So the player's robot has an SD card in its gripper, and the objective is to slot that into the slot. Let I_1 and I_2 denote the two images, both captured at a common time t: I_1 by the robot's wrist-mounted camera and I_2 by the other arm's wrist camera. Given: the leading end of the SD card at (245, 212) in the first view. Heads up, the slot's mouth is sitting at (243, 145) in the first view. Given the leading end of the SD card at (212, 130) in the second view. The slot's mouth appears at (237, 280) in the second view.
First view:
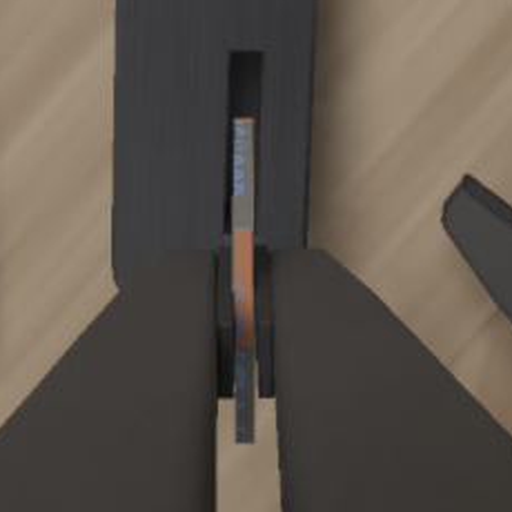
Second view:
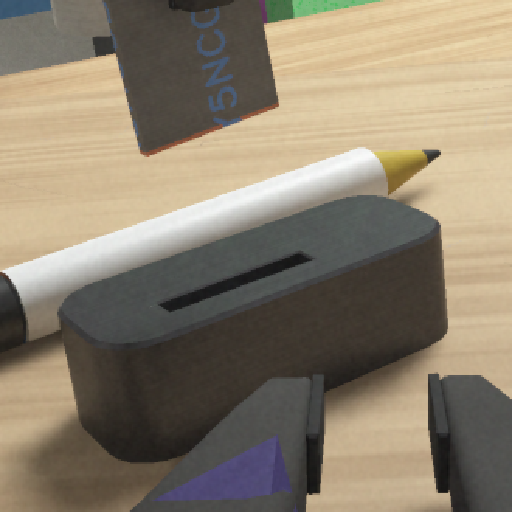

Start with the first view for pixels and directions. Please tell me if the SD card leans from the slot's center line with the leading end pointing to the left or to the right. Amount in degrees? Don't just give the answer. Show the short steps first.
Leading end at (245, 212)
30 mm back along its center line: (244, 329)
If it were straight, that would be at (248, 311)
The difference has a component of 4.7 px to the left
At about 9.82 px/mm, that's 4.7 / 9.82 = 0.5 mm
Its back end leans asin(0.5 / 30) = 1° that way, so its leading end points to the right
Answer: 1° right
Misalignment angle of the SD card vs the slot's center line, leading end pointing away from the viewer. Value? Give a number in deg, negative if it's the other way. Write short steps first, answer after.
If it were straight, the SD card would be seen about 20° from end-on
It's seen about 23° from end-on
Its back end leans 23 - 20 = 3° away from the viewer, so its leading end points toward the viewer
Answer: -3
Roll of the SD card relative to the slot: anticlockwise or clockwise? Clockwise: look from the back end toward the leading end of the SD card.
anticlockwise
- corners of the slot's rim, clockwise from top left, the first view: (230, 52), (263, 53), (256, 237), (224, 236)
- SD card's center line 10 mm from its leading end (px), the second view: (198, 68)
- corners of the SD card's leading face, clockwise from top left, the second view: (140, 154), (272, 104), (279, 106), (147, 157)
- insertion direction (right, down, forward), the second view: [0.10, 0.93, 0.35]
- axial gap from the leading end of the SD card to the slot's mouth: 25.6 mm
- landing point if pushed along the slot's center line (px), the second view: (234, 281)
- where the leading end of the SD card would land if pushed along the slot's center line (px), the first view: (243, 149)
